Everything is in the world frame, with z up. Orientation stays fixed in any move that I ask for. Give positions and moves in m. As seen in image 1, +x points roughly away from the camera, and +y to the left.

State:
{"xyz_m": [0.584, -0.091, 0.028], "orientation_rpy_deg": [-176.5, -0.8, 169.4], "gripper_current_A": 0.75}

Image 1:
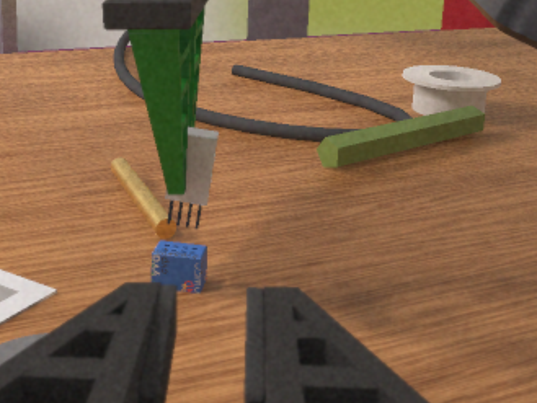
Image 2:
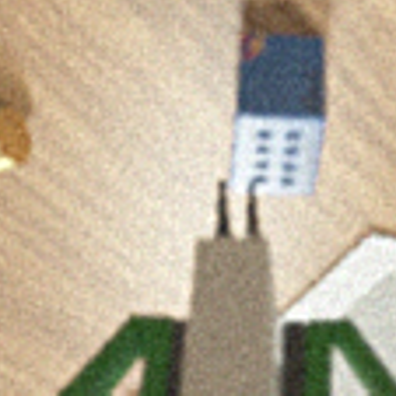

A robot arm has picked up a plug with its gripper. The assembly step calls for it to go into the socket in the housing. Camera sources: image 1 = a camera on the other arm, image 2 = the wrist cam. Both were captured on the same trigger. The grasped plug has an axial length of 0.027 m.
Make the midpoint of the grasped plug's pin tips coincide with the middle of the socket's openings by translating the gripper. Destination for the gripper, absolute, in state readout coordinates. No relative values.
[0.581, -0.090, 0.022]
